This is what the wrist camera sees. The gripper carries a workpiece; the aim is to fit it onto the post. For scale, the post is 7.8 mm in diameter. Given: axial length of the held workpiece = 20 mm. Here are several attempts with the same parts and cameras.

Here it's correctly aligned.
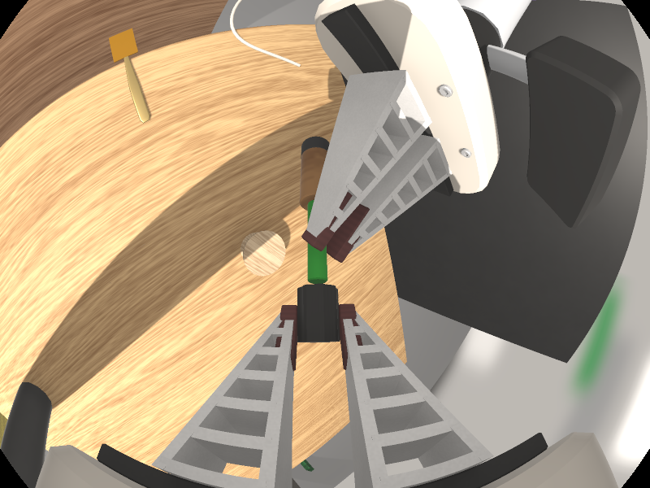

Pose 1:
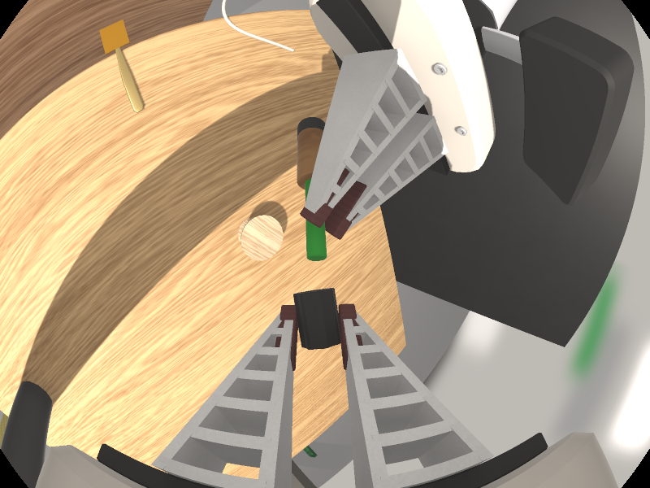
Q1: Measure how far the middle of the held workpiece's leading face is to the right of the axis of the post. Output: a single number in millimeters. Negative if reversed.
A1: -2
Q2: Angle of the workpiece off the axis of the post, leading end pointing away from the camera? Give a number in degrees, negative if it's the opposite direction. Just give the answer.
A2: -13

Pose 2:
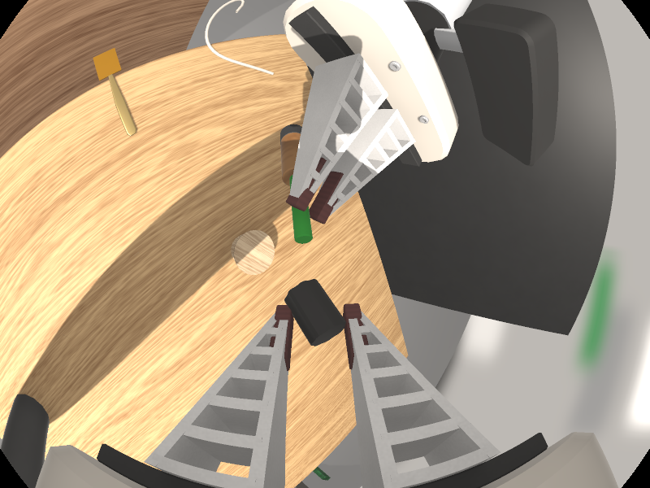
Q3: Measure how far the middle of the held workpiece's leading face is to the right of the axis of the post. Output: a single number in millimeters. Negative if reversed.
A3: -3
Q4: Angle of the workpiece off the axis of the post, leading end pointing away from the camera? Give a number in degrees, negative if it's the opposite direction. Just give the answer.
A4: 10

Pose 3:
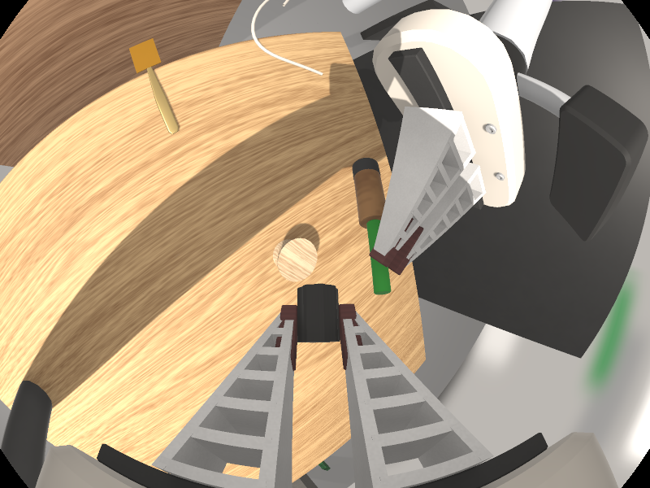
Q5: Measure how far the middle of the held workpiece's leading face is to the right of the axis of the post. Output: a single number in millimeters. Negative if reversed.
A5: -26
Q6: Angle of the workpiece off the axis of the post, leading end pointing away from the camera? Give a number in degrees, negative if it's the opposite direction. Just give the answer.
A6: 0

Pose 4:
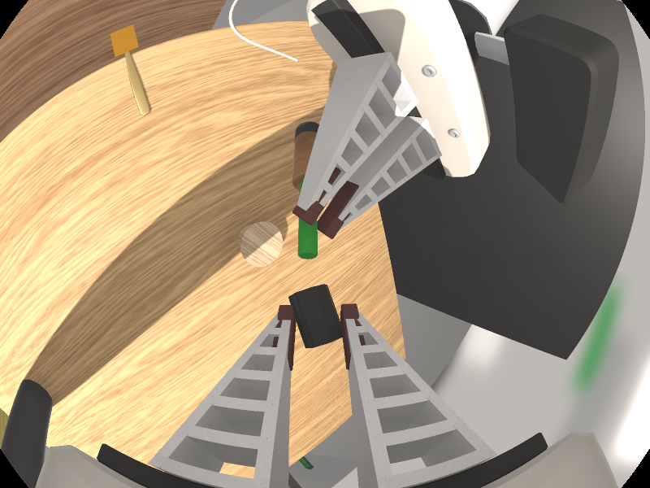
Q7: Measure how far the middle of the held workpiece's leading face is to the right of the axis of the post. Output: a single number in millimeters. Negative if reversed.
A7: 0
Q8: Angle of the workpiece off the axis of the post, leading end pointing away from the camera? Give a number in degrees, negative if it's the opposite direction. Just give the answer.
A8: -7
